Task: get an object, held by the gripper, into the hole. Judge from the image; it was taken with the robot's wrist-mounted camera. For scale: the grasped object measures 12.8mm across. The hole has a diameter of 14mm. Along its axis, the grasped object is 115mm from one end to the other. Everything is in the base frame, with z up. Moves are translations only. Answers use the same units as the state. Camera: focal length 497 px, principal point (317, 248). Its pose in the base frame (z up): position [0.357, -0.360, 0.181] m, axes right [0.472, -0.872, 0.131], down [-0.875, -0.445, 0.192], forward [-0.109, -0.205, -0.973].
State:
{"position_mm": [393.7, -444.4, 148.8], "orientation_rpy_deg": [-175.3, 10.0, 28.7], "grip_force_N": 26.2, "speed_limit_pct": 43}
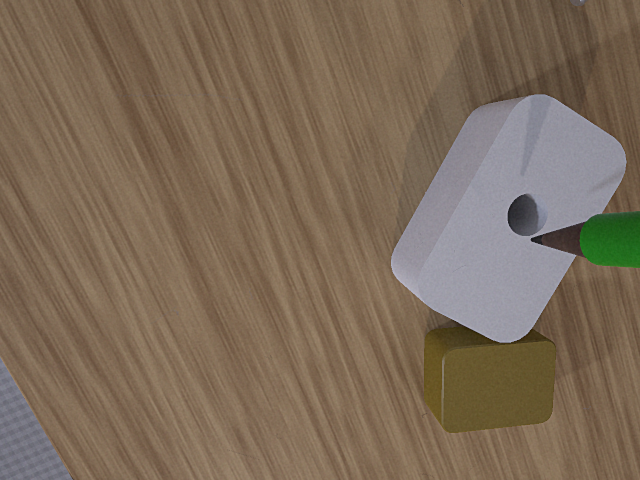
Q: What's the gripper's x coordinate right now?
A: 393.7 mm
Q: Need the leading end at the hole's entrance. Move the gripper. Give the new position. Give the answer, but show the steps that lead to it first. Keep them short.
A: Now at [393.7, -444.4, 148.8]
Move by [7.7, -2.3, -13.3]
x: 393.7 + 7.7 = 401.4
y: -444.4 - 2.3 = -446.7
z: 148.8 - 13.3 = 135.5
=> [401.4, -446.7, 135.5]
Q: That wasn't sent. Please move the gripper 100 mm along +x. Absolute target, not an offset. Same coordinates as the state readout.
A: [493.7, -444.4, 148.8]
